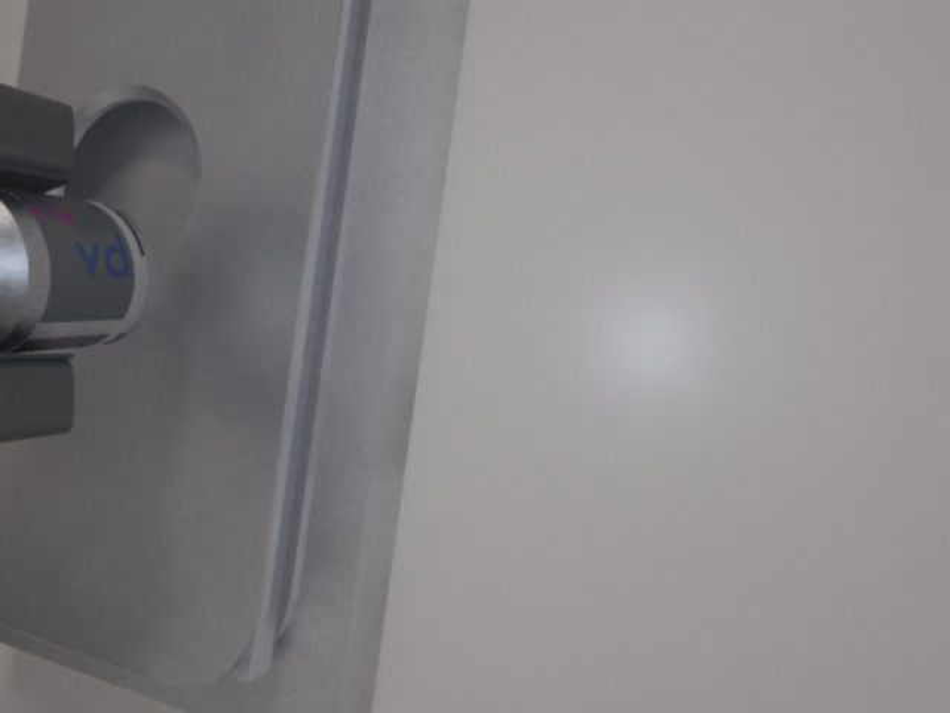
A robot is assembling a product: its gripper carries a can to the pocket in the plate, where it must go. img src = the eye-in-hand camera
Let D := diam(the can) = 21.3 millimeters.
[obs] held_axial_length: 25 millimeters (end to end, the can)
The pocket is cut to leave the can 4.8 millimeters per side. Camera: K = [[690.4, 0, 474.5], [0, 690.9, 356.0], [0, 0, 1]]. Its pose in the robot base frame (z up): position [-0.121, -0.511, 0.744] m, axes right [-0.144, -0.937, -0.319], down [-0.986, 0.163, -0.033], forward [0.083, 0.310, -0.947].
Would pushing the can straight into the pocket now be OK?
No. Tilt the can's rear end 6° up in the image and 5° farther from the camera, pivoting on its leading end. Shift the can 14.6 mm up in the image and 12.2 mm farther from the camera. Then push it straight in.

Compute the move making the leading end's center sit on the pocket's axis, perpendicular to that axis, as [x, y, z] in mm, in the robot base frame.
[18.3, 5.2, 0.0]

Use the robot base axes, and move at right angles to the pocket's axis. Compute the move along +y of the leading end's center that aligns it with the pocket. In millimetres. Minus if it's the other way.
5.2

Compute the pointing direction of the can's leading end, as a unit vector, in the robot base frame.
[0.13, 0.04, -0.99]

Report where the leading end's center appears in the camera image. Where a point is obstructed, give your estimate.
(106, 274)

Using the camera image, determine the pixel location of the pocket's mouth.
(119, 184)

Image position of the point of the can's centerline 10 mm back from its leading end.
(50, 272)

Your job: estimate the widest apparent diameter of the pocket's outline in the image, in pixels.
181

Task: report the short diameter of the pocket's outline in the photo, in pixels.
138

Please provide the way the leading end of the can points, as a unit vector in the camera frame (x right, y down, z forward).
[0.26, -0.09, 0.96]

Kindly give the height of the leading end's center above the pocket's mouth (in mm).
9.8

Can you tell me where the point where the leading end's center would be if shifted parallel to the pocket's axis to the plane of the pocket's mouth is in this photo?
(154, 283)

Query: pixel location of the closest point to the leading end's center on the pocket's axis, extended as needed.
(69, 168)
